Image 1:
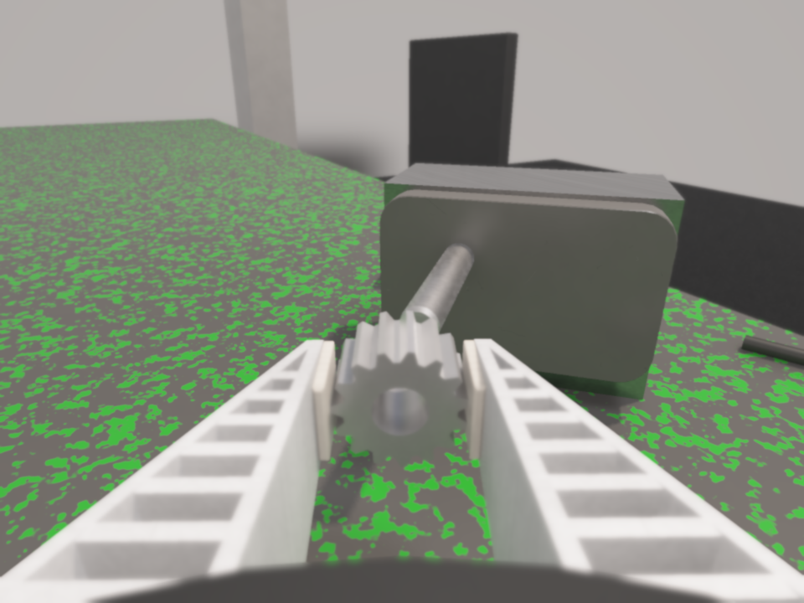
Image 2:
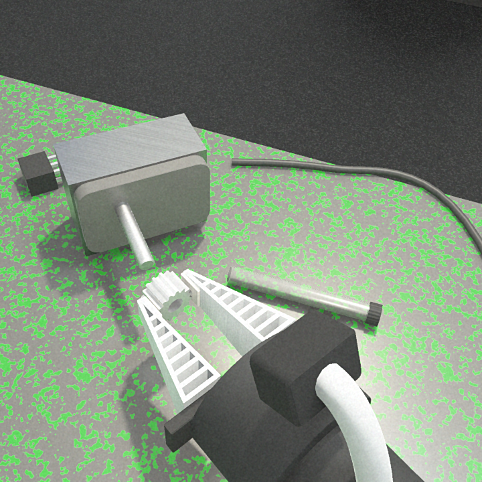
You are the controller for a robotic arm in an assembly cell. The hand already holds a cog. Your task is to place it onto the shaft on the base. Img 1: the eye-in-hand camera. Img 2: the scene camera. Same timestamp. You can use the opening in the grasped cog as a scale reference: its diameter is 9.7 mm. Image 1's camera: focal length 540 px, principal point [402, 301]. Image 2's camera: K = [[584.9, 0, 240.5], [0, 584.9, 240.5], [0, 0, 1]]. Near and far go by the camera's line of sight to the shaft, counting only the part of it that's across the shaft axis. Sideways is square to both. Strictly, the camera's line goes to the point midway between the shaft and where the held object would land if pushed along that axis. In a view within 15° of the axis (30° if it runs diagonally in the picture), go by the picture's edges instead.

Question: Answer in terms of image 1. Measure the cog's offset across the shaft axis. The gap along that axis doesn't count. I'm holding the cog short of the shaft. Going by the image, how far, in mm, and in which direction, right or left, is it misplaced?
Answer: 1 mm, right
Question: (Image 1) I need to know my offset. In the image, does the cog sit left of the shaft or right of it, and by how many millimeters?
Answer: Right of it, 1 mm
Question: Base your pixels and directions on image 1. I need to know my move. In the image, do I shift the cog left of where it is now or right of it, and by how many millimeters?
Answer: Left of it, 1 mm
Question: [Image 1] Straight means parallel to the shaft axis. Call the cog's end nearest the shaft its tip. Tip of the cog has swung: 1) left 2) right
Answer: 1
